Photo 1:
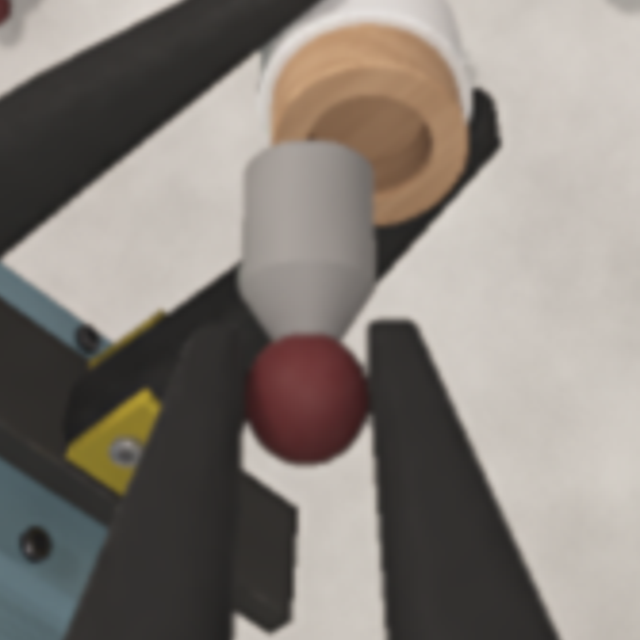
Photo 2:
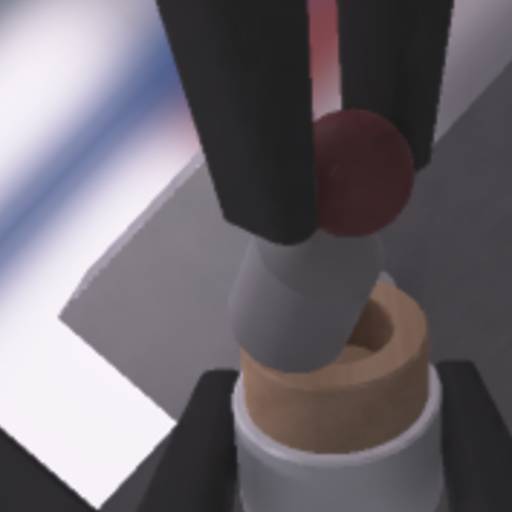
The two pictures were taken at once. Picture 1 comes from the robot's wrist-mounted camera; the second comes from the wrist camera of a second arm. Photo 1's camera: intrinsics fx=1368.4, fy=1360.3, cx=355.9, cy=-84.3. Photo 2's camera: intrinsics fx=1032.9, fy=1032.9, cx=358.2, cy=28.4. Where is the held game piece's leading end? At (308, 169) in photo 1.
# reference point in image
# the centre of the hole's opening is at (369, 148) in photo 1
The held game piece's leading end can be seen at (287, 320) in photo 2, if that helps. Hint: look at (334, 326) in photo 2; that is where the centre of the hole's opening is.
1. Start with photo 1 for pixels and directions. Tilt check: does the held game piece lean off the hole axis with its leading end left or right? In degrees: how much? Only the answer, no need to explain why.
Right, 2°
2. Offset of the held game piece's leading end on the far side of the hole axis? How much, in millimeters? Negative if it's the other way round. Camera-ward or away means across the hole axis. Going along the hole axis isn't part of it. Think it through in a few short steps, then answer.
Photo 1: leading end at (308, 169), hole at (369, 148)
Photo 2: leading end at (287, 320), hole at (334, 326)
Let g be the gap along the axis, d the offset away from photo 1's camera, and s the offset to the right in photo 1
s ≈ -7.1 mm
In photo 1 it looks 1.8 mm out along the axis: 0.57 g + 0.82 d + 0.03 s = 1.8
In photo 2 it looks 1.0 mm out along the axis: 0.82 g - 0.39 d + 0.42 s = 1.0
Solving: g = 4.5 mm, d = -0.7 mm
So: -0.7
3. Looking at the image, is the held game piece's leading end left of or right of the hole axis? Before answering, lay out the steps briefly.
Leading end at (308, 169), hole at (369, 148)
Gap along the axis ≈ 4.6 mm
Pushed straight in, it lands at (308, 146)
Its miss has a component of 61.1 px left
Scale that way ≈ 8.55 px/mm
Offset = 61.1 / 8.55 = 7.1 mm
So: Left
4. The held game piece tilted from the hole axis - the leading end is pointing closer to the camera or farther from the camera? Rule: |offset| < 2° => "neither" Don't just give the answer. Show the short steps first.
If it were straight, the held game piece would be seen about 36° from end-on
It's seen about 62° from end-on
Its rear end leans 62 - 36 = 26° farther from the camera, so its leading end points closer to the camera
So: Closer
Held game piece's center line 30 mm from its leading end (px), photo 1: (306, 437)
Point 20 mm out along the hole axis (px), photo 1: (379, 259)
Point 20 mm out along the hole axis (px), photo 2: (327, 181)
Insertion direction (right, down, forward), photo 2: [0.03, 0.94, 0.33]
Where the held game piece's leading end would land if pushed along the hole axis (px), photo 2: (289, 352)
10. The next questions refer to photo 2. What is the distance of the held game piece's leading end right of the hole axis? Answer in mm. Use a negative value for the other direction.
-5.6
